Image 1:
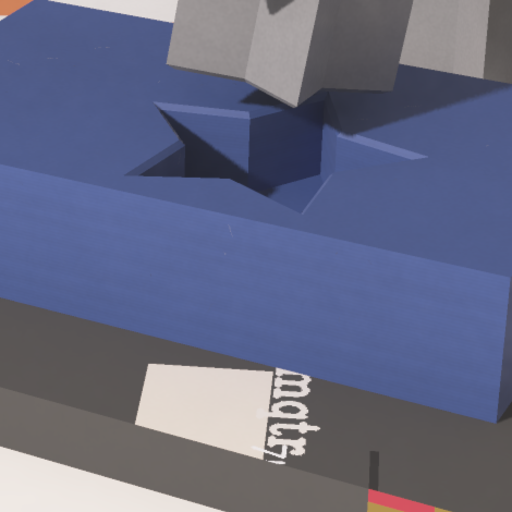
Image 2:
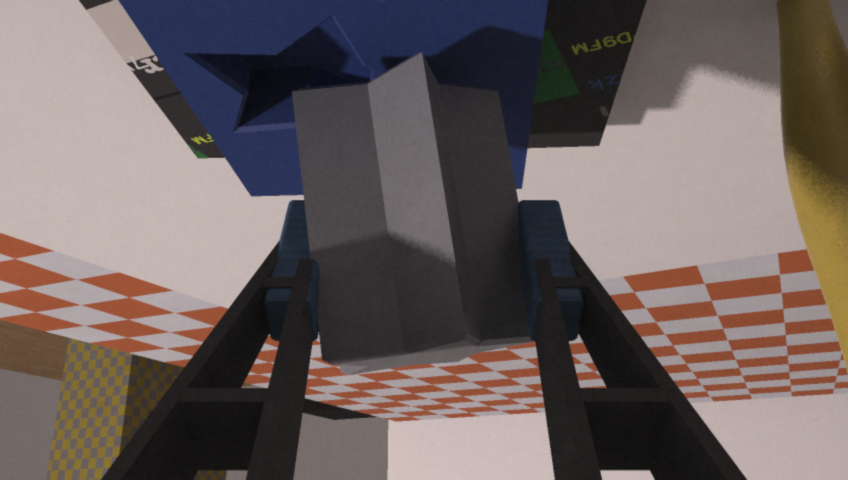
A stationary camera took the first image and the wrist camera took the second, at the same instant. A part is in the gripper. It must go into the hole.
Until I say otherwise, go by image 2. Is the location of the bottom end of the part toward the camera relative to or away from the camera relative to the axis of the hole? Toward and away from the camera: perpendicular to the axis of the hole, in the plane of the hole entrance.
Toward
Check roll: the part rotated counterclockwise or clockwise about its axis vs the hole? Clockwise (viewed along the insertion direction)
Clockwise
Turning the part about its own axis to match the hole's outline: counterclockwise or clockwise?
Counterclockwise
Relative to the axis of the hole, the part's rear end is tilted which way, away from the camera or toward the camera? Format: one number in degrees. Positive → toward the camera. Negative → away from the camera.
-5
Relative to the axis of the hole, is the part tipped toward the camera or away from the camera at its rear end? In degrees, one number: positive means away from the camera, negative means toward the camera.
+5
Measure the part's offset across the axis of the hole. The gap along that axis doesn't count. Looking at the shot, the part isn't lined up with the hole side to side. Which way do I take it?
Left
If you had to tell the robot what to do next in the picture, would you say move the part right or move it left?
I'd say move it left.
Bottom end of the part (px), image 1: (272, 70)
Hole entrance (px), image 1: (266, 145)
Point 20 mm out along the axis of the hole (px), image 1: (270, 39)
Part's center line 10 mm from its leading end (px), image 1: (283, 18)
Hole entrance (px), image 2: (314, 93)
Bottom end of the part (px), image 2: (390, 102)
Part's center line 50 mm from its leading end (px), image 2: (426, 347)
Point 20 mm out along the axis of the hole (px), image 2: (309, 177)
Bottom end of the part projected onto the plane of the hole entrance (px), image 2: (390, 73)
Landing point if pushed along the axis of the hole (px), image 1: (271, 105)
